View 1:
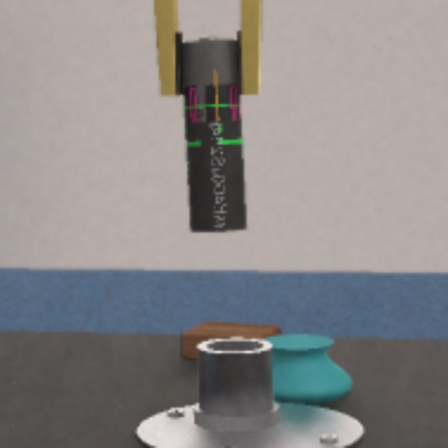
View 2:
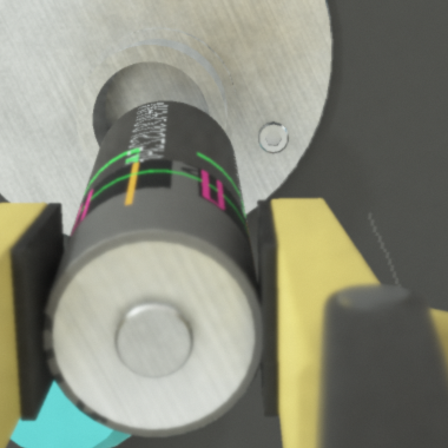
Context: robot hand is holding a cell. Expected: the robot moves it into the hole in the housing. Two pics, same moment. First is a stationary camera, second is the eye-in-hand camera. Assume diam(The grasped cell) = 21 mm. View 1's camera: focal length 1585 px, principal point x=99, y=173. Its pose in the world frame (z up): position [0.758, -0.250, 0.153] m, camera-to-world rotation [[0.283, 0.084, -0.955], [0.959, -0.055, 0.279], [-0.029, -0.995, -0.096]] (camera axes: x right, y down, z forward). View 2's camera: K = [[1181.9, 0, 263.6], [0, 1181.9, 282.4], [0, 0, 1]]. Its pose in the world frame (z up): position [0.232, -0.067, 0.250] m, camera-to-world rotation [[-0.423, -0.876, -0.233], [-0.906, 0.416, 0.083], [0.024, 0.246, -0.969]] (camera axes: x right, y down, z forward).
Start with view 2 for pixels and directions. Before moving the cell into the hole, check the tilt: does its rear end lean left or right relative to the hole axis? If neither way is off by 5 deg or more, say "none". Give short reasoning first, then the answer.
Tip at x=167, y=169
50 mm back along its center line: x=159, y=272
If it were straight, that would be at x=141, y=240
The difference has a component of 16.7 px right
At about 9.14 px/mm, that's 16.7 / 9.14 = 1.8 mm
Its rear end leans asin(1.8 / 50) = 2° that way, so its tip points left
=> none

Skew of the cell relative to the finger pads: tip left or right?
Left

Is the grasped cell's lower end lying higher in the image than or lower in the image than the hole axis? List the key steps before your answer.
Tip at x=167, y=169, hole at x=151, y=120
Gap along the axis ≈ 42.7 mm
Pushed straight in, it lands at x=179, y=134
Its miss has a component of 13.7 px toward the bottom of the picture
Scale that way ≈ 5.42 px/mm
Offset = 13.7 / 5.42 = 2.5 mm
=> Lower

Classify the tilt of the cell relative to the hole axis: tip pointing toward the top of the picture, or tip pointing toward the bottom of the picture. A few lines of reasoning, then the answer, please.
Tip at x=167, y=169
50 mm back along its center line: x=159, y=272
If it were straight, that would be at x=141, y=240
The difference has a component of 32.8 px toward the bottom of the picture
At about 8.9 px/mm, that's 32.8 / 8.9 = 3.7 mm
Its rear end leans asin(3.7 / 50) = 4° that way, so its tip points toward the top of the picture
=> Up
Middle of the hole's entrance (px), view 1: x=234, y=345
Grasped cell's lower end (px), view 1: x=218, y=230
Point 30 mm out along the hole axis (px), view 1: x=233, y=265
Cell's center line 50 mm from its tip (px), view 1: x=211, y=95
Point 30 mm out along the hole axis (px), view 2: x=138, y=142
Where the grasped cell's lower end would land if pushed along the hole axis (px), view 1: x=221, y=344

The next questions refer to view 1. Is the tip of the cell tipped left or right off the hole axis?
Right
